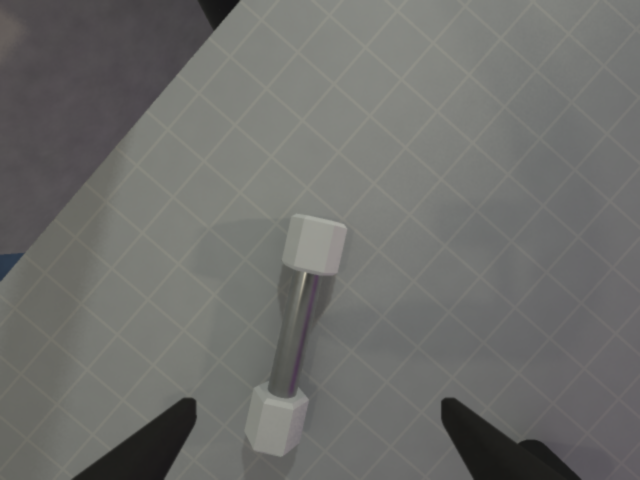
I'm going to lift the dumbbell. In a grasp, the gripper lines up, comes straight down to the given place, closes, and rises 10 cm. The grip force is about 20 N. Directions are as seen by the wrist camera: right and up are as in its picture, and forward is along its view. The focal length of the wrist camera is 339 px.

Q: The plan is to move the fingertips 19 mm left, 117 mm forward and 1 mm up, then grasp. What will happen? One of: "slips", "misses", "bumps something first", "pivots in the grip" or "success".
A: slips

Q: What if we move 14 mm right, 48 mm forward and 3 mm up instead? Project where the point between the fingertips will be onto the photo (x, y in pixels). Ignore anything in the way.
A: (343, 363)

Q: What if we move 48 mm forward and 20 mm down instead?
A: (319, 403)

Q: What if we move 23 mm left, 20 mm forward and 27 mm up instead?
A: (272, 336)

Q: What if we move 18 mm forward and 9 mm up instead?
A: (319, 373)

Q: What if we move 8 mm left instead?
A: (300, 409)

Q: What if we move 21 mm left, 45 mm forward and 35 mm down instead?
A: (282, 432)

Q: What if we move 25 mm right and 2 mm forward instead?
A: (374, 407)

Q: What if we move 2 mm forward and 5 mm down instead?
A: (319, 420)
